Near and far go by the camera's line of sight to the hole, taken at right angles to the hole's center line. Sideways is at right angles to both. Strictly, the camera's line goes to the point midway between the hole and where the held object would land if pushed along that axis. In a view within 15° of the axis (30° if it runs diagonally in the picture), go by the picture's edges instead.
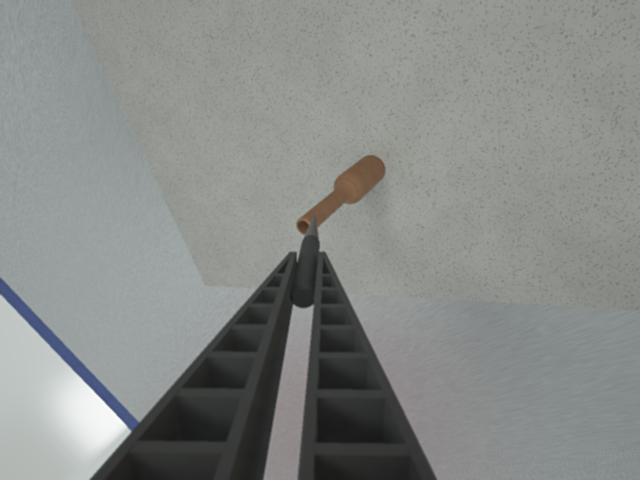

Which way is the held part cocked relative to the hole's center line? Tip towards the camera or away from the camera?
away
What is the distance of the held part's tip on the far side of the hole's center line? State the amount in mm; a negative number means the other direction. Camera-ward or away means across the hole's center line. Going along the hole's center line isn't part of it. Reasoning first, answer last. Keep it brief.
Tip at (314, 216), hole at (303, 227)
Gap along the axis ≈ 3.1 mm
Pushed straight in, it lands at (317, 214)
Its miss has a component of 18.7 px towards the camera
Scale that way ≈ 1.26 px/mm
Offset = 18.7 / 1.26 = 14.8 mm
=> -14.8
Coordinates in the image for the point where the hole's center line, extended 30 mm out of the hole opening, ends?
(275, 251)
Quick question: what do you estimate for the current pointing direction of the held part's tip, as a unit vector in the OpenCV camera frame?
[0.02, -0.30, 0.95]
